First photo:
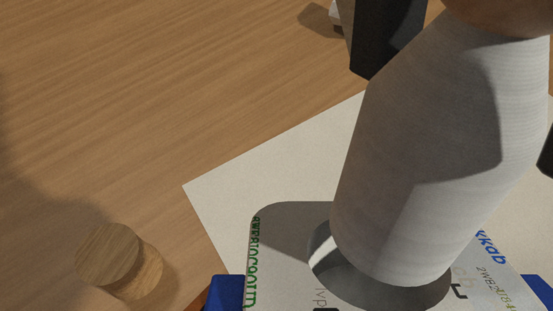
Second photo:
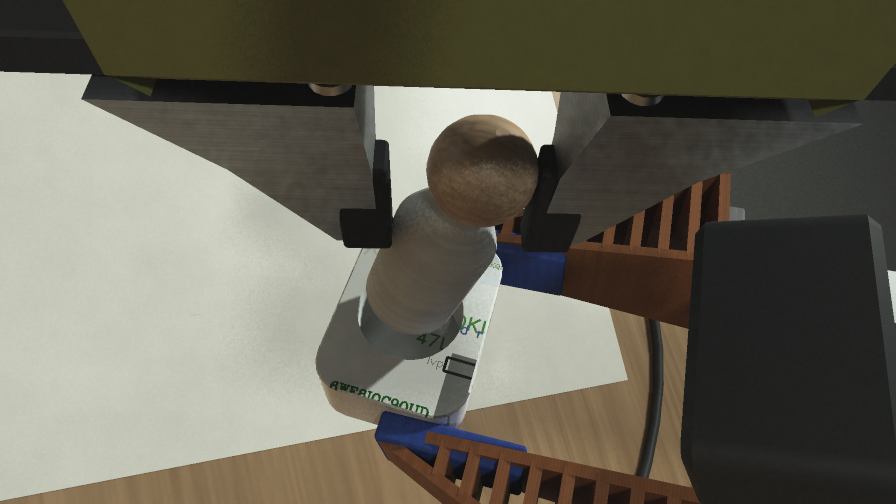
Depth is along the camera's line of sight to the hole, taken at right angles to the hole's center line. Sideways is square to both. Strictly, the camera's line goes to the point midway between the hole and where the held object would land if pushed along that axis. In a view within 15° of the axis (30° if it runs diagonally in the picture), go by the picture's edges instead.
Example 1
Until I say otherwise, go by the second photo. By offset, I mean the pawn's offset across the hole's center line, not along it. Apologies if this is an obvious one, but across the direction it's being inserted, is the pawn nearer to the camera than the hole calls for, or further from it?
further
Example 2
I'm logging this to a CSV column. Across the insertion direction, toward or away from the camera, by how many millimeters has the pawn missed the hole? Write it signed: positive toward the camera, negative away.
-2
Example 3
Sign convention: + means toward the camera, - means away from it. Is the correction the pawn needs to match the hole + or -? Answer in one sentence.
The correction is +.
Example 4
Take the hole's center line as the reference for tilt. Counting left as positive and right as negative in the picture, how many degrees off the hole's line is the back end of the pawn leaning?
-15.6°
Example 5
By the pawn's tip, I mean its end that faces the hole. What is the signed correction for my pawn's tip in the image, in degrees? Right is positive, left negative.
15.6°
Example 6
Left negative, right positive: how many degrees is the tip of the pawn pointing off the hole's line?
-15.6°
